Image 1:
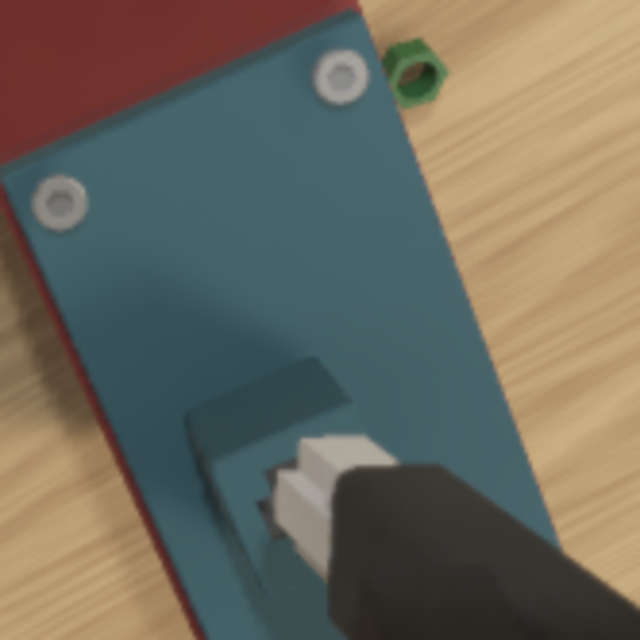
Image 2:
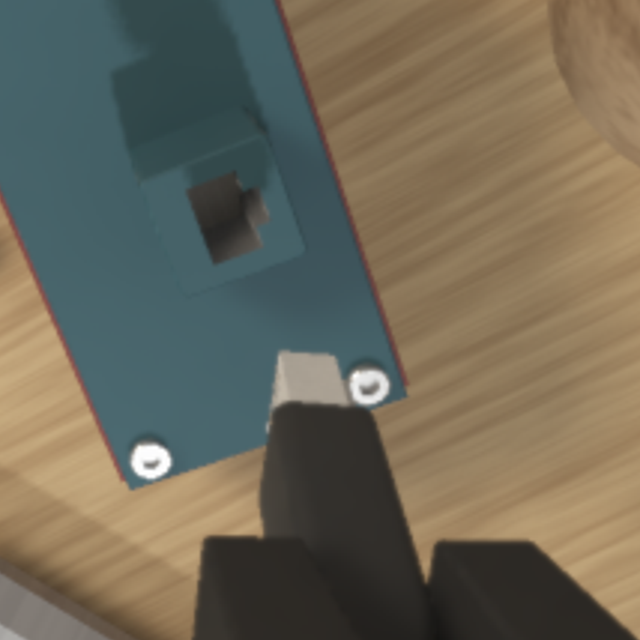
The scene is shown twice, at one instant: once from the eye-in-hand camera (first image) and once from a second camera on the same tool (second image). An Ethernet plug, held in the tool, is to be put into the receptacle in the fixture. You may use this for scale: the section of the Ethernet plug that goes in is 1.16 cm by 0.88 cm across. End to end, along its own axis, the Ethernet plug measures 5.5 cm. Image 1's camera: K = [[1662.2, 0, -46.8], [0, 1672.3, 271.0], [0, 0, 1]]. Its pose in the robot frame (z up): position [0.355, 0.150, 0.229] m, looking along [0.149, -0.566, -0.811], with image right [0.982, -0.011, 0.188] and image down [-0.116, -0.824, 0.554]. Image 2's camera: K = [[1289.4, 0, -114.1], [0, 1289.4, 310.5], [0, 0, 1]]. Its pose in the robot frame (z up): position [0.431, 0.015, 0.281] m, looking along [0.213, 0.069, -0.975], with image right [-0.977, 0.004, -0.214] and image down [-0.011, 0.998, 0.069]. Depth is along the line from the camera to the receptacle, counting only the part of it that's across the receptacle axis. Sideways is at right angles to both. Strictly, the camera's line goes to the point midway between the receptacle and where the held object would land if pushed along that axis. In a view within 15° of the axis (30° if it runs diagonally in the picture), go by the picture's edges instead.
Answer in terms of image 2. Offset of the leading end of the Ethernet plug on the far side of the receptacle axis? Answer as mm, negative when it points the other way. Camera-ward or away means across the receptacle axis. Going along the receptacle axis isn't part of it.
+14.9

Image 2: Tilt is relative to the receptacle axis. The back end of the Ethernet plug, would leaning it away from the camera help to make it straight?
No

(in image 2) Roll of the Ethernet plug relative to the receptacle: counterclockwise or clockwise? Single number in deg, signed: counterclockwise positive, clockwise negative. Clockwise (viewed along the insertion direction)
-25

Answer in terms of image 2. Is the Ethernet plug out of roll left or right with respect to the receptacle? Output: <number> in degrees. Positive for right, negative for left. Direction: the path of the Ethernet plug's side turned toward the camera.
+25
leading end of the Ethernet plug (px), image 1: (328, 492)
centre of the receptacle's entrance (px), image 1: (309, 502)
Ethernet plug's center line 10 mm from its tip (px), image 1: (366, 526)
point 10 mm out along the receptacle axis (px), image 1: (332, 538)
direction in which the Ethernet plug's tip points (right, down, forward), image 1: [-0.14, -0.19, 0.97]
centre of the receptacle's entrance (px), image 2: (224, 218)
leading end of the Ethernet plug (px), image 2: (300, 392)
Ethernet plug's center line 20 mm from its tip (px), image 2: (320, 483)
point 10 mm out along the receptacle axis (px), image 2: (236, 242)
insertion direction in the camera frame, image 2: [0.08, -0.38, 0.92]
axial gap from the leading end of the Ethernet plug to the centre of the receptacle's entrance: 28.0 mm
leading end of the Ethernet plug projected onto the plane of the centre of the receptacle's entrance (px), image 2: (258, 308)
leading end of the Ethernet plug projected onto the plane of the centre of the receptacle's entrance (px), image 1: (263, 395)

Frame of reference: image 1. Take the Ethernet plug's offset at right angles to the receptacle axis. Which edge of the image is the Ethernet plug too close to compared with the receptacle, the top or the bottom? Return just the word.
top

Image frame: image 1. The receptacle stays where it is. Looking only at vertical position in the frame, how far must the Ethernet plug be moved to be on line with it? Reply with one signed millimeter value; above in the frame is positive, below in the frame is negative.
-13.6 mm
